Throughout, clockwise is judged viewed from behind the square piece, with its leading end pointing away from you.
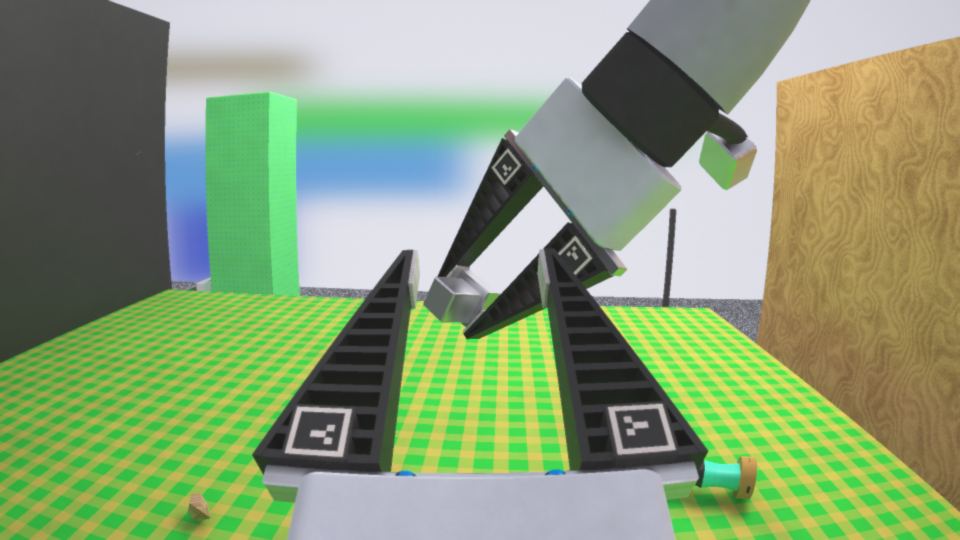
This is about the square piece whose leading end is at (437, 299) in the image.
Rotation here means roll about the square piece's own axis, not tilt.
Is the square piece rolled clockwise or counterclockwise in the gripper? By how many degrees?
19° clockwise
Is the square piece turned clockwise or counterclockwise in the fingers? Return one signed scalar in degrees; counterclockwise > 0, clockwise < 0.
-19
